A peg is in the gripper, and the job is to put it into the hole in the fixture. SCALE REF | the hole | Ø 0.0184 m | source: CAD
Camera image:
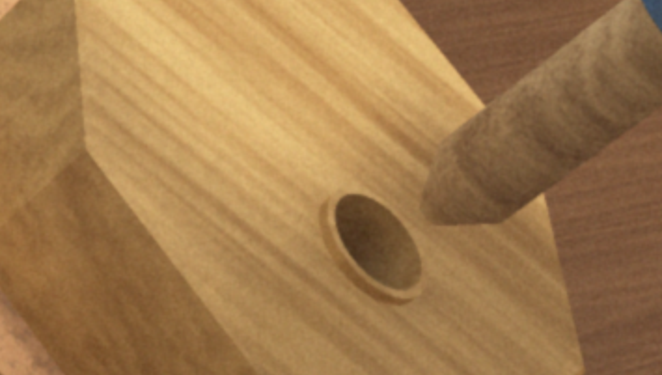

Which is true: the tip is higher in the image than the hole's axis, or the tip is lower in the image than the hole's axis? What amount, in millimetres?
lower, 1.5 mm
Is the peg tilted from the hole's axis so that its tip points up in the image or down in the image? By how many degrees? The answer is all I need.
up, 1 degree
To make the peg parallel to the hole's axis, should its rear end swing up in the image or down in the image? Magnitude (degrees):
up, 1 degree
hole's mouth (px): (378, 241)
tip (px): (431, 211)
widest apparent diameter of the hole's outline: 115 px
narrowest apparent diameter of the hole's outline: 61 px
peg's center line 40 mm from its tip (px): (614, 74)
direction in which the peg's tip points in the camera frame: [-0.56, 0.58, 0.59]
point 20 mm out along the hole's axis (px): (462, 175)
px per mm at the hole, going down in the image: 6.3
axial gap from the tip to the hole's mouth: 10.9 mm
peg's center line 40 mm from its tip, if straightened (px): (611, 71)
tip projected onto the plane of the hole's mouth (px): (386, 247)
